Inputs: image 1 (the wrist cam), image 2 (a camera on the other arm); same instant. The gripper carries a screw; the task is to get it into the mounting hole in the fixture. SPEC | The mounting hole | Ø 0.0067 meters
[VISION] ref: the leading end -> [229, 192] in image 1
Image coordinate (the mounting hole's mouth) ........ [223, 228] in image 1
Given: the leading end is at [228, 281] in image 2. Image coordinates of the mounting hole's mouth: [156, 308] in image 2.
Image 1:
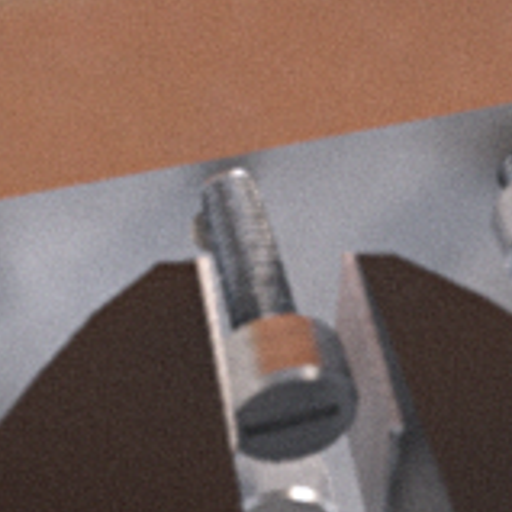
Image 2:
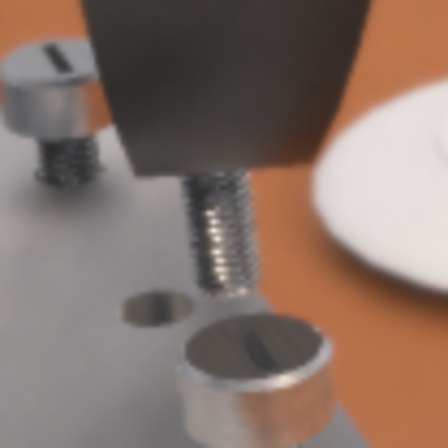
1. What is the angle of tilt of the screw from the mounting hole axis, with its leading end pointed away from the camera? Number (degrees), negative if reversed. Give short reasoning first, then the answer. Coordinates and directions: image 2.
Leading end at [228, 281]
10 mm back along its center line: [215, 181]
If it were straight, that would be at [219, 176]
The difference has a component of 4.0 px towards the camera
At about 5.04 px/mm, that's 4.0 / 5.04 = 0.8 mm
Its rear end leans asin(0.8 / 10) = 5° that way, so its leading end points away from the camera
Answer: 5

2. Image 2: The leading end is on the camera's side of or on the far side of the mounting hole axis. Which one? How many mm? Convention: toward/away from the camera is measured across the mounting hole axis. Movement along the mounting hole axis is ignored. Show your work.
Image 2: leading end at [228, 281], mounting hole at [156, 308]
Image 1: leading end at [229, 192], mounting hole at [223, 228]
Let g be the gap along the axis, d the offset away from image 2's camera, and s the offset to the right in image 2
s ≈ 6.3 mm
In image 2 it looks 1.7 mm out along the axis: 0.88 g + 0.47 d - 0.01 s = 1.7
In image 1 it looks 1.1 mm across the axis (right is positive): -0.98 d + 0.2 s = 1.1
Solving: g = 1.9 mm, d = 0.2 mm
Answer: 0.2 mm to the far side

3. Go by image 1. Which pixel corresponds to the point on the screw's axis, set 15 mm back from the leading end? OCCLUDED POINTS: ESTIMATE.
[263, 317]

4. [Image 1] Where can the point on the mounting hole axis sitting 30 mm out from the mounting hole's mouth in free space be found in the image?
[266, 496]

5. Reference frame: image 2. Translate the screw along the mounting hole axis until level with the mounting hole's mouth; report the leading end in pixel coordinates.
[229, 300]

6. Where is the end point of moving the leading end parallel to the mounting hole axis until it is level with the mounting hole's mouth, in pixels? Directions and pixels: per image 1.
[226, 179]

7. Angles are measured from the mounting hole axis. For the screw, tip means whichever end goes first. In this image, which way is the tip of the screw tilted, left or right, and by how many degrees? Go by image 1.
Left, 4 degrees

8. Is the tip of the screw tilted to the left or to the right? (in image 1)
The tip is tilted to the left.
